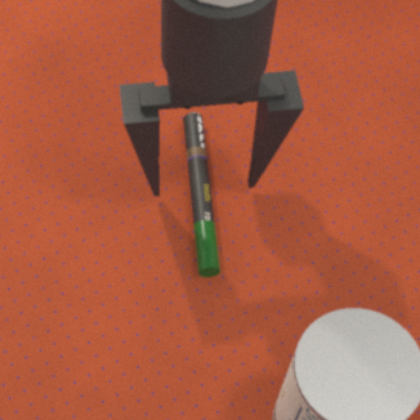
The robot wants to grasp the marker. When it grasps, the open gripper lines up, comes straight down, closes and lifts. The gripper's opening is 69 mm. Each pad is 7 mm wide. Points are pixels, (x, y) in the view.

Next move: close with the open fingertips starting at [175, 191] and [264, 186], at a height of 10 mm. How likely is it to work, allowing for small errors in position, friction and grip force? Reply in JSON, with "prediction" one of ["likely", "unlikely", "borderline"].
{"prediction": "borderline"}
